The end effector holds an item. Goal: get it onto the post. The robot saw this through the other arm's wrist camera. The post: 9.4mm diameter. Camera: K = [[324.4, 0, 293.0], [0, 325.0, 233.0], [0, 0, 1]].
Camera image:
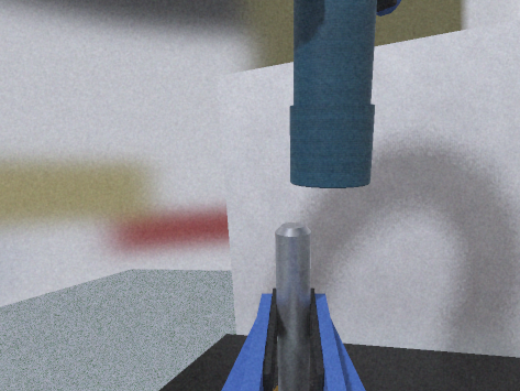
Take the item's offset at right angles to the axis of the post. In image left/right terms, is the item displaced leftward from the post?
No
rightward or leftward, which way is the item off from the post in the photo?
rightward
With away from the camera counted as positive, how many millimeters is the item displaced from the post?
3 mm
